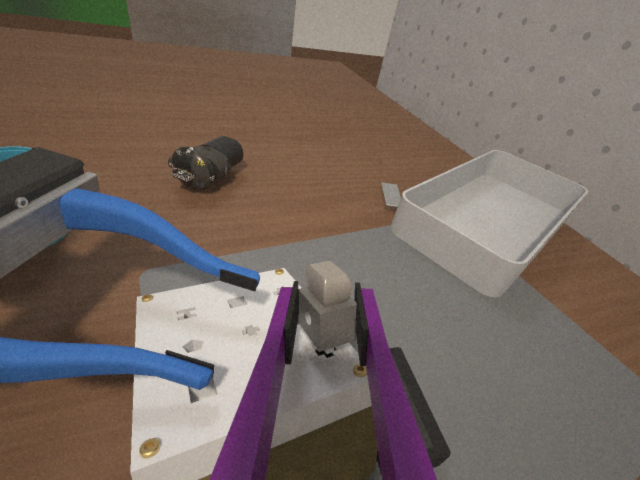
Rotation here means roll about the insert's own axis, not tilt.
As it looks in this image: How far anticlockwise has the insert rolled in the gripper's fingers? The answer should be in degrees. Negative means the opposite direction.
28
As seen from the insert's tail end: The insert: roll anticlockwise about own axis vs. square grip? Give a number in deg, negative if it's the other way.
28
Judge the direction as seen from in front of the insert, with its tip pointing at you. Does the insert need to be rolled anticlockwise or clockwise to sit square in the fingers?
Anticlockwise
